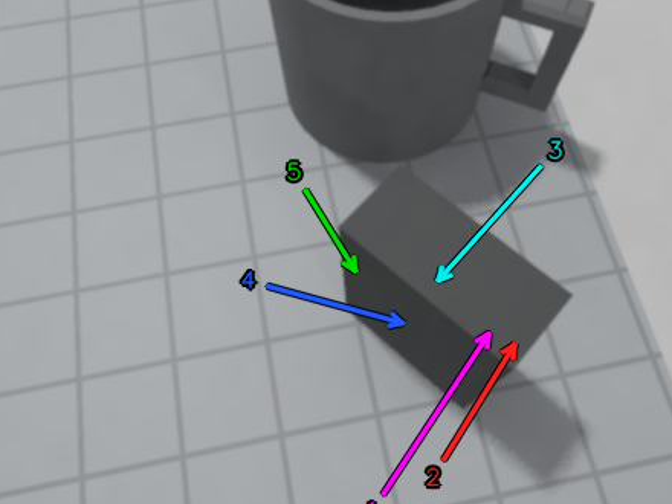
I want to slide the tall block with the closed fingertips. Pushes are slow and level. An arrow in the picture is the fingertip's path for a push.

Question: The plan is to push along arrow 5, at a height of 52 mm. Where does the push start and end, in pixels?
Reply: From [305, 190] to [355, 270]

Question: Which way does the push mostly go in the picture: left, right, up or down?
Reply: down

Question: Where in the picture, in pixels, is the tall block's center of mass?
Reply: [435, 303]

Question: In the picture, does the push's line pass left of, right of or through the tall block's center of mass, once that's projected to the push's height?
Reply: Left of it

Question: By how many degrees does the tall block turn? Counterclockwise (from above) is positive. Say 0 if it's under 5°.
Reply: 17
